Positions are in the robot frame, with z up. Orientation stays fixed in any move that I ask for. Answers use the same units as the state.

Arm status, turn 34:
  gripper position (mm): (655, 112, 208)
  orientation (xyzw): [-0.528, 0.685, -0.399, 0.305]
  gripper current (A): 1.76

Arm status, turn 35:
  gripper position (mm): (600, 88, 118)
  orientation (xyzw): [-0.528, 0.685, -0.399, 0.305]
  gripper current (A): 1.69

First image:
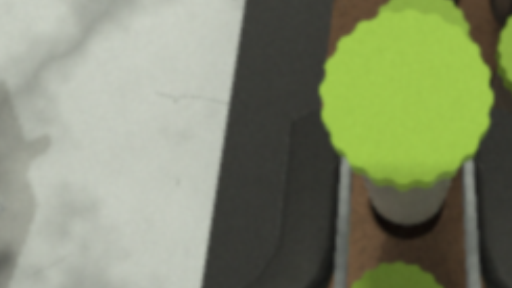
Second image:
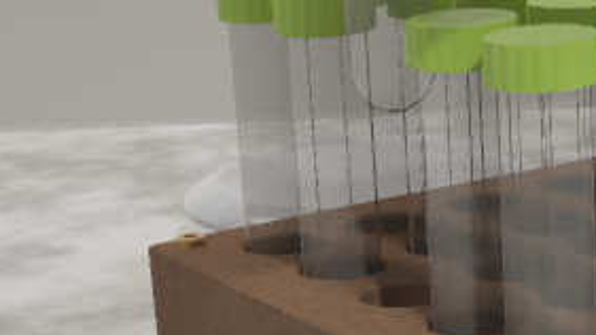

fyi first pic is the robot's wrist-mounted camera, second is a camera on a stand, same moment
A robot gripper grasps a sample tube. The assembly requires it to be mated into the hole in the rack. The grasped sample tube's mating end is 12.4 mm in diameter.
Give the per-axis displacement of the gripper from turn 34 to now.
(-55, -24, -90)

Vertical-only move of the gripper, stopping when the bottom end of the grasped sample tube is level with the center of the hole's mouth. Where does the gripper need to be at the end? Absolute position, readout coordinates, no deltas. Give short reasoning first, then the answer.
Now at (600, 88, 118)
Move by (0, 0, -28)
x: 600 + 0 = 600
y: 88 + 0 = 88
z: 118 - 28 = 90
Final answer: (600, 88, 90)

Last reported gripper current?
1.69 A

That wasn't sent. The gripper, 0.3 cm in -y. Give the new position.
(600, 85, 118)
